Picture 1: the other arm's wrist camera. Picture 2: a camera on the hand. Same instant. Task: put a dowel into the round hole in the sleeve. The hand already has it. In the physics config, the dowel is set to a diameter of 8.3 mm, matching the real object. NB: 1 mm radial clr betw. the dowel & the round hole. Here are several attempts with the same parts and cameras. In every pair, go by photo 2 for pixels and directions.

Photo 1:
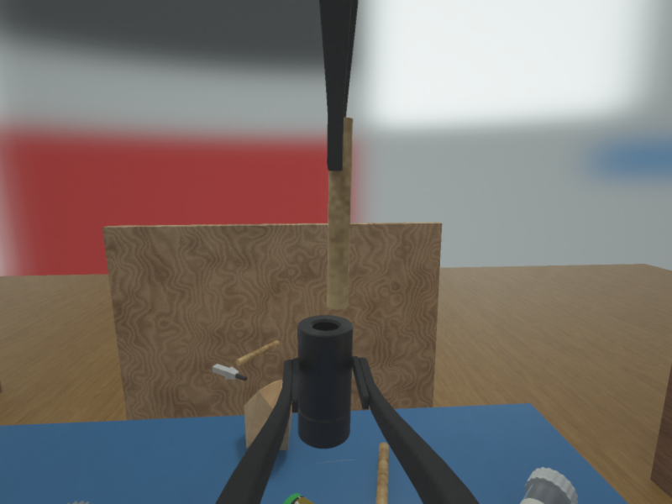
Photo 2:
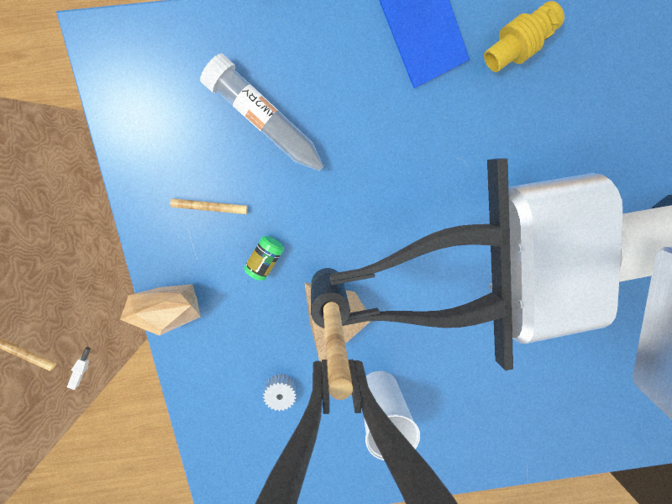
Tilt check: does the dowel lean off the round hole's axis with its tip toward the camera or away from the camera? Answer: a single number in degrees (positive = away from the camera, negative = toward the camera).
0

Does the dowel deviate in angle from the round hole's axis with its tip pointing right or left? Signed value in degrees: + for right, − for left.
0

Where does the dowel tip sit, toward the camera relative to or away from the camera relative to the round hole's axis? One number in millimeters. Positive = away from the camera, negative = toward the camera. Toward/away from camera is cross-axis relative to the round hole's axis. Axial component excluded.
-5
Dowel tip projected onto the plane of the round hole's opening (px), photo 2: (330, 303)

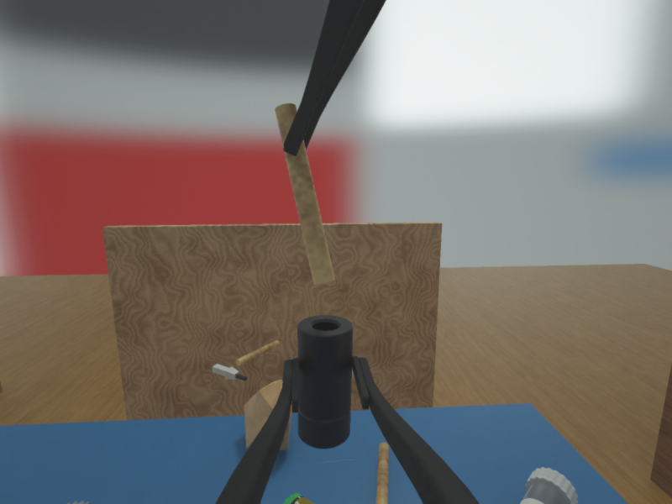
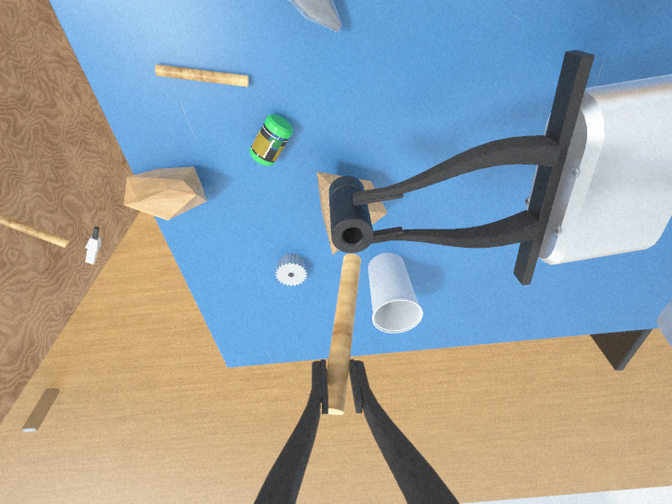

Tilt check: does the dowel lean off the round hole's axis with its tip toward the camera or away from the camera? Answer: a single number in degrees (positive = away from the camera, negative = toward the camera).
-13

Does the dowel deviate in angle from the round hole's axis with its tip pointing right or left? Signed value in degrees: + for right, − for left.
12

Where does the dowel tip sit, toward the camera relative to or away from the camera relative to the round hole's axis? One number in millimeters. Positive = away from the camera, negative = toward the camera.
0
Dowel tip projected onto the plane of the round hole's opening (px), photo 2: (349, 238)

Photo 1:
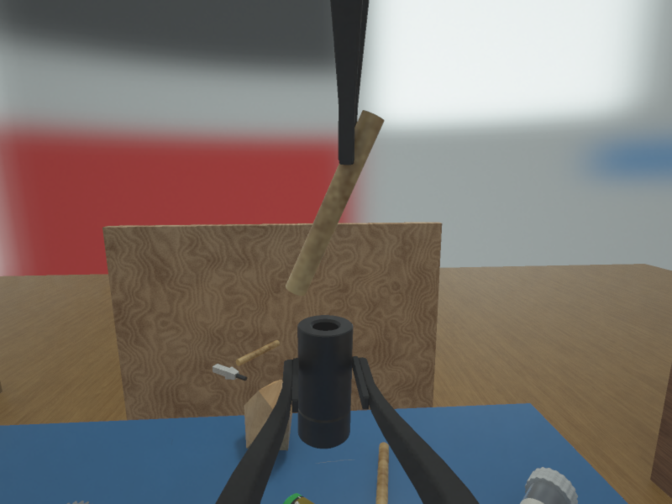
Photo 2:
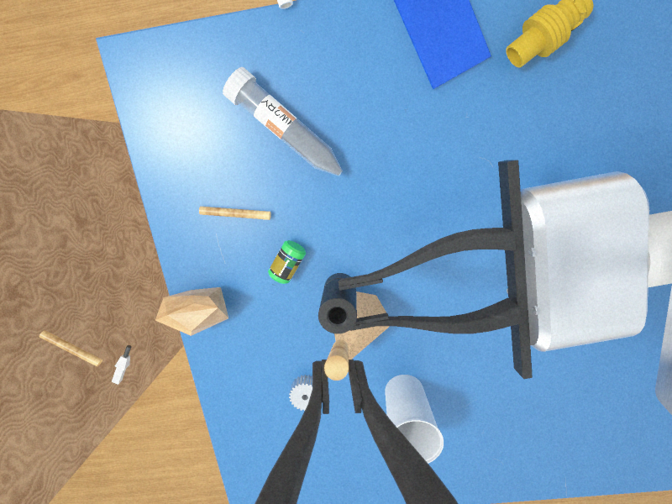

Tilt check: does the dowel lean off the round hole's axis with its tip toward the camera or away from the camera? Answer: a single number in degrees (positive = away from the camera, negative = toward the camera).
23

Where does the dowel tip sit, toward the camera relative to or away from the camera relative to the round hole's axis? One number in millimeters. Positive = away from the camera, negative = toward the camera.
11
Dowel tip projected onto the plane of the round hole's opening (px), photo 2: (341, 335)

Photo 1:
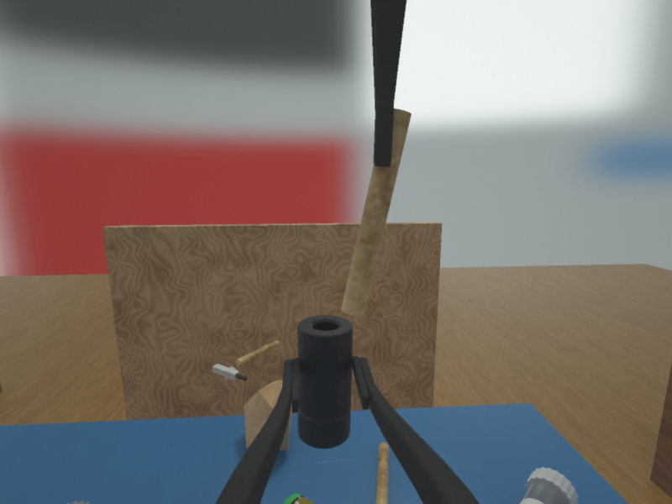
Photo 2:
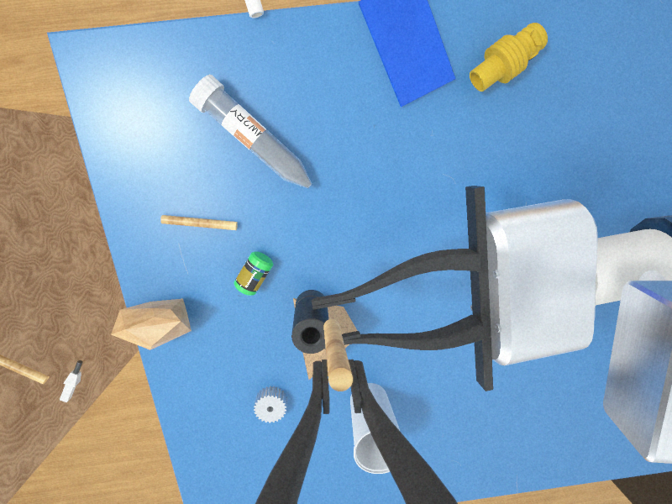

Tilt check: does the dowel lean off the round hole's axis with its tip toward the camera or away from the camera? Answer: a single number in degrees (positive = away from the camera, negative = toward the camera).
11

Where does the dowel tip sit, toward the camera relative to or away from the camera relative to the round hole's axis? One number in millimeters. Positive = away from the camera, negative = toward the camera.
-10
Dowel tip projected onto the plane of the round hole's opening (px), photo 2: (330, 318)
